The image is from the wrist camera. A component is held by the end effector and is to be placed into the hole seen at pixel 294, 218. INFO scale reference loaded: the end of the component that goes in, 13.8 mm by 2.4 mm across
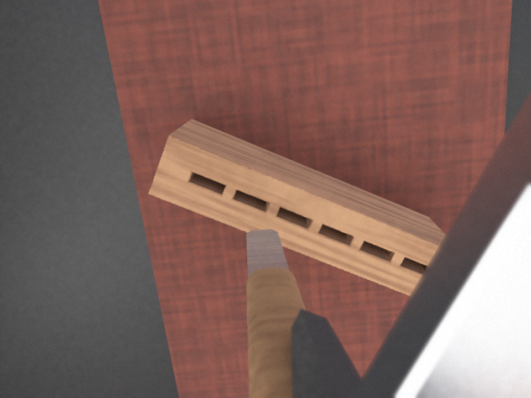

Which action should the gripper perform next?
Tilt the component's back end 4.5° left and 6.8° farther from the camera, pivoting on its tip. Twist it 25.0° clockwise, as seen from its back end. Move the component 15 mm right and 3 mm closer to the camera. Then slide it straight in.

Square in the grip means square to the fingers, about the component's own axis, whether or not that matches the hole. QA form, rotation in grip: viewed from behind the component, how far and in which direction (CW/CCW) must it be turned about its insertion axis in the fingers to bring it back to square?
25.0° CW
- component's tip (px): x=261, y=230
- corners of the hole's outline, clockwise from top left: x=280, y=207, x=312, y=220, x=308, y=229, x=276, y=216
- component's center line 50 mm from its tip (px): x=267, y=268
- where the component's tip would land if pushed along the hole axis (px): x=261, y=224
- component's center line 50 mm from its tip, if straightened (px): x=256, y=285
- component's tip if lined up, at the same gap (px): x=294, y=224
